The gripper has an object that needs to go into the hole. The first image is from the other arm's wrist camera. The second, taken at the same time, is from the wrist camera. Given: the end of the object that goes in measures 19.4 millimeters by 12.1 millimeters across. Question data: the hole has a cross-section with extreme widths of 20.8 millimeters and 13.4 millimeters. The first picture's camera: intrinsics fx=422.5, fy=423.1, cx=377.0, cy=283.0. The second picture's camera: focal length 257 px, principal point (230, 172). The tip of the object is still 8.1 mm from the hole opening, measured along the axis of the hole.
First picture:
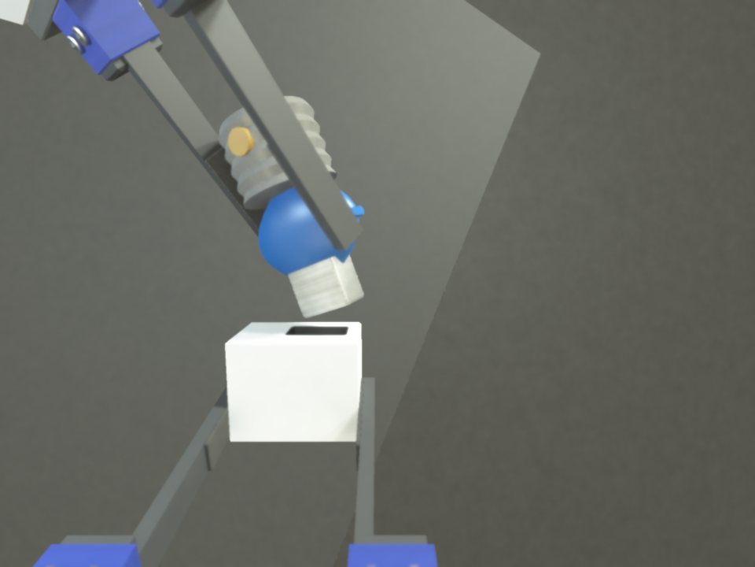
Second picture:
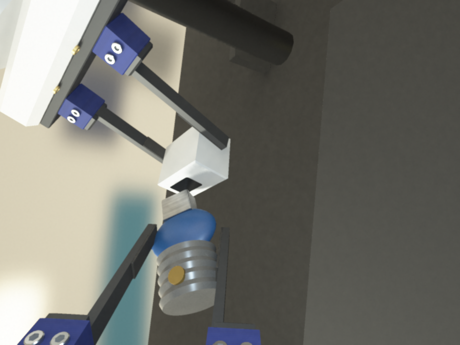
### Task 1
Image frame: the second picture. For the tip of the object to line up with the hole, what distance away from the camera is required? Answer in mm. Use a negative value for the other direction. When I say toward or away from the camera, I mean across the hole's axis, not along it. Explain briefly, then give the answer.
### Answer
The second picture: leading end at (178, 199), hole at (185, 186)
The first picture: leading end at (334, 307), hole at (318, 330)
Let g be the gap along the axis, d the offset away from the second picture's camera, and s the offset to the right in the second picture
s ≈ -3.4 mm
In the second picture it looks 9.4 mm out along the axis: 0.87 g + 0.49 d + 0.01 s = 9.4
In the first picture it looks 5.7 mm across the axis (right is positive): 0.92 d - 0.38 s = 5.7
Solving: g = 8.1 mm, d = 4.8 mm
=> -4.8
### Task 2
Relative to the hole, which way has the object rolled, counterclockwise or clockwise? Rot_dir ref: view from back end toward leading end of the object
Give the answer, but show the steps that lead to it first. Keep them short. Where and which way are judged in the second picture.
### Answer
Across its leading end, its midline runs from (166, 204) to (190, 193)
Matched to the hole, that would run from (170, 207) to (186, 190)
So it's rolled about 27° clockwise
=> Clockwise
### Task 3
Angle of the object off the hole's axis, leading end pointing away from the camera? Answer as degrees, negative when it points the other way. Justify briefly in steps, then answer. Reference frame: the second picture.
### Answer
If it were straight, the object would be seen about 64° from end-on
It's seen about 50° from end-on
Its back end leans 64 - 50 = 14° towards the camera, so its leading end points away from the camera
=> 14
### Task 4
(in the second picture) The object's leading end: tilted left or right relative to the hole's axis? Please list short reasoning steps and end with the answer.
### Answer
Leading end at (178, 199)
50 mm back along its center line: (189, 270)
If it were straight, that would be at (164, 279)
The difference has a component of 22.8 px right
At about 1.85 px/mm, that's 22.8 / 1.85 = 12.3 mm
Its back end leans asin(12.3 / 50) = 14° that way, so its leading end points left
=> Left
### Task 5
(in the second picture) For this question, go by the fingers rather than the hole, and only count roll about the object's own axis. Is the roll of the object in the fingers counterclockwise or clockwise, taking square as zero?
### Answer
Counterclockwise
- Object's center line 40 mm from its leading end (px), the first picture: (292, 196)
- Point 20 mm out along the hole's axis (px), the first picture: (317, 272)
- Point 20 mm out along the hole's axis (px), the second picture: (181, 213)
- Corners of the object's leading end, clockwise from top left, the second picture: (161, 200), (186, 188), (194, 198), (170, 209)
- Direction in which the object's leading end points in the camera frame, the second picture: [-0.25, -0.69, 0.68]
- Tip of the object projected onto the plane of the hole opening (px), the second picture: (180, 188)
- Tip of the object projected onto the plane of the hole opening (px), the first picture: (334, 331)
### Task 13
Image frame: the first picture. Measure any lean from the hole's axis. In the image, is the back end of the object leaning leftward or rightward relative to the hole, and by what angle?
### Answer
Leftward, 19°
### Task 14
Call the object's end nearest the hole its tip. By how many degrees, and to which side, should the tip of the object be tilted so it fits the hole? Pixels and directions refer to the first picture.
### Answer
19° to the left
